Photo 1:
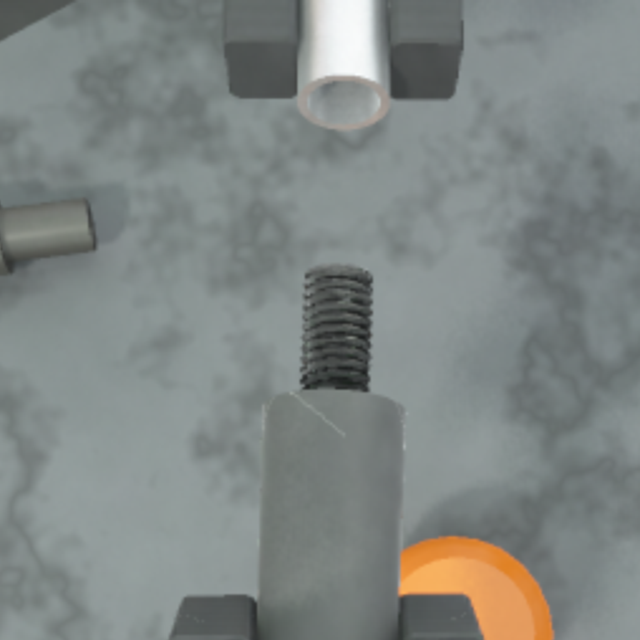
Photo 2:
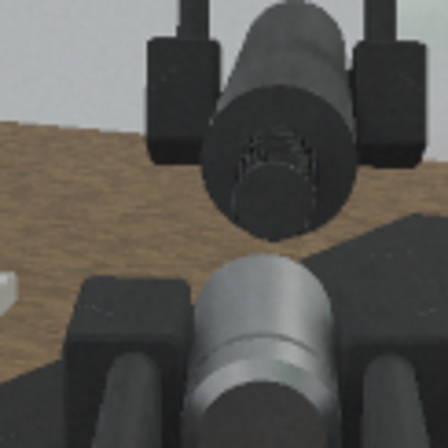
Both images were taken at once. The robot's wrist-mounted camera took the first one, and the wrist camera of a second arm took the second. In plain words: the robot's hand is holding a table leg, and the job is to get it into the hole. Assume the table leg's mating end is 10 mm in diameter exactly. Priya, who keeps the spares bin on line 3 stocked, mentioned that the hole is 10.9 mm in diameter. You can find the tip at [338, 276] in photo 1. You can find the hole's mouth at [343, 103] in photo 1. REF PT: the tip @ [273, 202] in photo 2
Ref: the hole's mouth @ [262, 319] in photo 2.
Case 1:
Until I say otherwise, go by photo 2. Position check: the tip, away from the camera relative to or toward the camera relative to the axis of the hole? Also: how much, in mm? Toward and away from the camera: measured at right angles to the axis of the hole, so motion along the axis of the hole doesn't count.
Toward, 3 mm
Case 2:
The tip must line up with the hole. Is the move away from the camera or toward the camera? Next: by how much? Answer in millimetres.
Away, 3 mm
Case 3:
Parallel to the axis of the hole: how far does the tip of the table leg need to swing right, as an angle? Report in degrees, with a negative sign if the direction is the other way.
2
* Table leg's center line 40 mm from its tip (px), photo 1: [329, 557]
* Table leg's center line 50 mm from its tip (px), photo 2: [286, 113]
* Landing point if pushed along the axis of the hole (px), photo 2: [274, 288]
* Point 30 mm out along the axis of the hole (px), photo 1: [345, 294]
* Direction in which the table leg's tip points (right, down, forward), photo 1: [0.03, -0.99, 0.13]
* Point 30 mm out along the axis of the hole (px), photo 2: [264, 225]
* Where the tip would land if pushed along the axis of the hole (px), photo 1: [336, 89]
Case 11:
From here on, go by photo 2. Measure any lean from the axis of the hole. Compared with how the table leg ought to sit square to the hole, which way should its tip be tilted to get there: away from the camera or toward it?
Away from the camera
